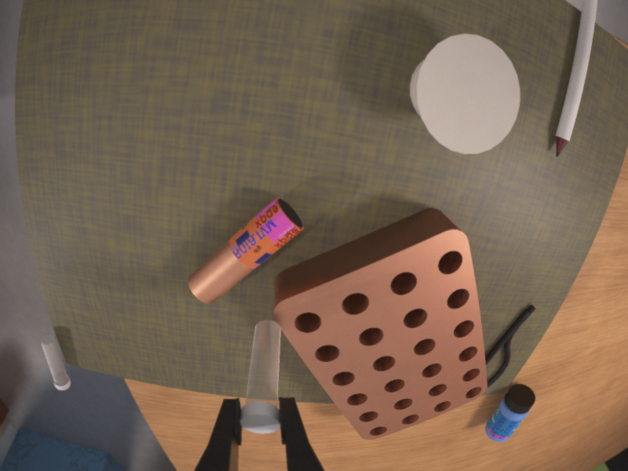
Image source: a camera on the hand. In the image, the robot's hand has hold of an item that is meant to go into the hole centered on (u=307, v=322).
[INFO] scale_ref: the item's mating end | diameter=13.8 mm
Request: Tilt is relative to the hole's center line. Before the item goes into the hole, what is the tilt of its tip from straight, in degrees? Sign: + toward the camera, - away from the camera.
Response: +2°
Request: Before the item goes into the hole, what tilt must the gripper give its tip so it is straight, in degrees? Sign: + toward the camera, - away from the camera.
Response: -2°
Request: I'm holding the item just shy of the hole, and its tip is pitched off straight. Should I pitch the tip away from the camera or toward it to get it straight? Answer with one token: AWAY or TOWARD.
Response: AWAY
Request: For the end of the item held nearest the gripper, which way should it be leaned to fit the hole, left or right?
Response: right
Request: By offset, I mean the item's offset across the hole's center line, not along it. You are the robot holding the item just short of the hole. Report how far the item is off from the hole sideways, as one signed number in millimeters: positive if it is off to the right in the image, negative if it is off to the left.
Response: -22 mm
